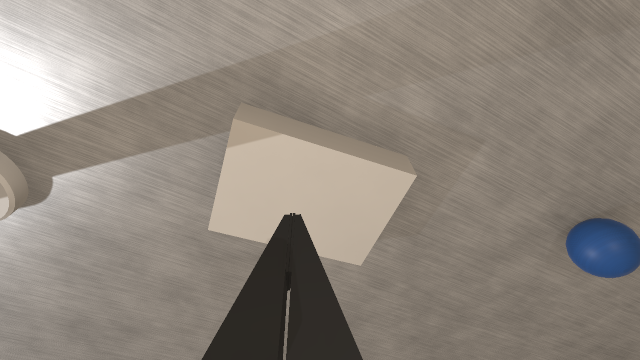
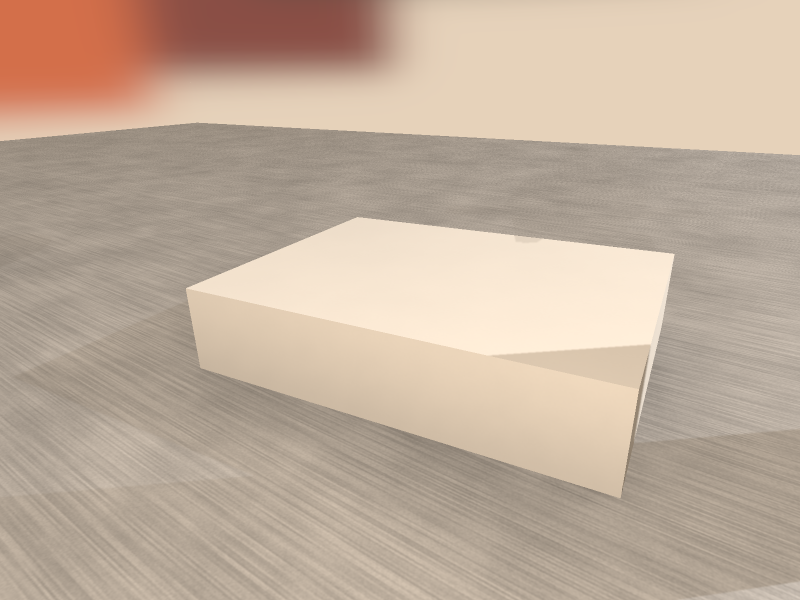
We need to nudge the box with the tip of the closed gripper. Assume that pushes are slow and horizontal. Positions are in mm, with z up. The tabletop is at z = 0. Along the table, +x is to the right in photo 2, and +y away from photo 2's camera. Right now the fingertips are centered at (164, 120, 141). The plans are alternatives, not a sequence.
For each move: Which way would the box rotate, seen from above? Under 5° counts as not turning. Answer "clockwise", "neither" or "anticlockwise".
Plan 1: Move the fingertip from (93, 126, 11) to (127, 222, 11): clockwise
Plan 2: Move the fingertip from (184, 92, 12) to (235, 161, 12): anticlockwise
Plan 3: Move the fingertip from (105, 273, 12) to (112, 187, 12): anticlockwise
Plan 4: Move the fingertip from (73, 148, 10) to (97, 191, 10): clockwise
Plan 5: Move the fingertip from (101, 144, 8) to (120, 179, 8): clockwise
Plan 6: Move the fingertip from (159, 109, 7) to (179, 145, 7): anticlockwise
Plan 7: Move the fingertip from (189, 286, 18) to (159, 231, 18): anticlockwise
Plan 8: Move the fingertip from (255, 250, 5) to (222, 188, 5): clockwise
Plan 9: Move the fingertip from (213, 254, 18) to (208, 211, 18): clockwise
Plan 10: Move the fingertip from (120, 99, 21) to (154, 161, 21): neither
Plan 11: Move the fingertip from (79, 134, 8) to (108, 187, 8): clockwise
